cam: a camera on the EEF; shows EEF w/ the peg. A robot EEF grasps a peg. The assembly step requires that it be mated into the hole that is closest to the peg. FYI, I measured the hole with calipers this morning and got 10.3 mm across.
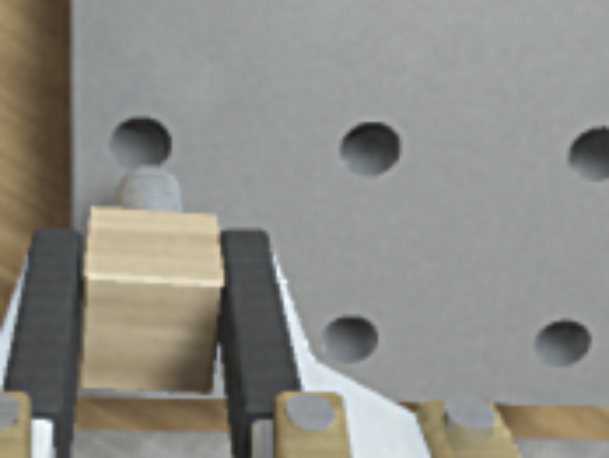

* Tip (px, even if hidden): (148, 191)
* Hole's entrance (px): (141, 144)
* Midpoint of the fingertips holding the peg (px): (150, 276)
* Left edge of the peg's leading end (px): (121, 191)
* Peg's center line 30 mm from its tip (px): (149, 320)
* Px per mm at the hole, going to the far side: 5.4
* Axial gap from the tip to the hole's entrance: 9 mm
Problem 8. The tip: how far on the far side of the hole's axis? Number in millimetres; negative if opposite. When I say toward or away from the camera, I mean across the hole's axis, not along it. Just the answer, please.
3
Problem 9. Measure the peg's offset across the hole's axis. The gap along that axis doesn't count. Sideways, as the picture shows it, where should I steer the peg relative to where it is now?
Further left
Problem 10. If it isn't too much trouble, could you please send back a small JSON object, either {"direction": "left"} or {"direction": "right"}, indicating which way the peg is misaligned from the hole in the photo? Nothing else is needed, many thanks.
{"direction": "right"}
